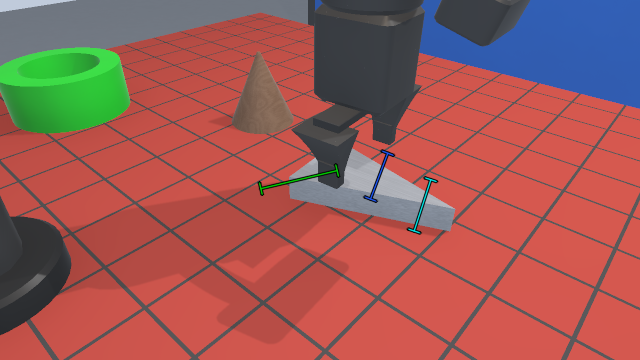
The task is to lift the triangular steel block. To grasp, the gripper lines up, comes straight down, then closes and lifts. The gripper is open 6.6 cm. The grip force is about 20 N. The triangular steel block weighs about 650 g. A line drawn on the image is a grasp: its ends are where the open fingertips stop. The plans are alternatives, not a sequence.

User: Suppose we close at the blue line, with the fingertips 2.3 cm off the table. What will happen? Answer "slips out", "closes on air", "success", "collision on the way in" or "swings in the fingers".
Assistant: closes on air

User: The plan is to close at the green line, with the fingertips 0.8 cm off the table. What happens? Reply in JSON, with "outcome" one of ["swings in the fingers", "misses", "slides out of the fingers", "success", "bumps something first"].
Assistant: {"outcome": "bumps something first"}
